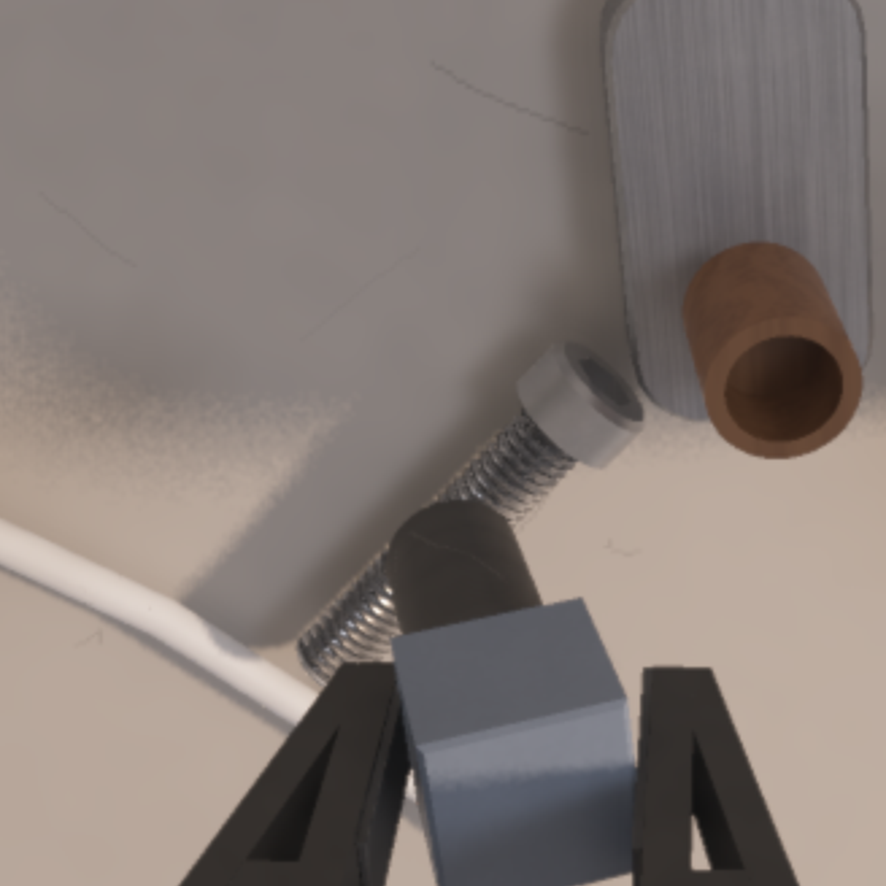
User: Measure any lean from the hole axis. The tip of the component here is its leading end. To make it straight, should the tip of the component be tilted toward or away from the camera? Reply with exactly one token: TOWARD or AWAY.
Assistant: TOWARD
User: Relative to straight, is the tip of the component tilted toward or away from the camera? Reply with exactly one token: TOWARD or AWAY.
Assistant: AWAY
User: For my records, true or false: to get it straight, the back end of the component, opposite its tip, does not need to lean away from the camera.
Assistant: False
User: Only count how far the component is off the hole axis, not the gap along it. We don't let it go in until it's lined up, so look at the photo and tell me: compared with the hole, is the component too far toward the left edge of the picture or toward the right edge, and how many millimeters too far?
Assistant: Toward the left edge, 36.7 mm
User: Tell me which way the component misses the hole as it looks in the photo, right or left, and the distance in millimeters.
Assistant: Left, 36.7 millimeters
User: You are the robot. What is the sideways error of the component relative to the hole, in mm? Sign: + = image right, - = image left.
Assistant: -36.7 mm
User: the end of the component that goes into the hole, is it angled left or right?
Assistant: left
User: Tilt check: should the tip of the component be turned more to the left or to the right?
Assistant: right
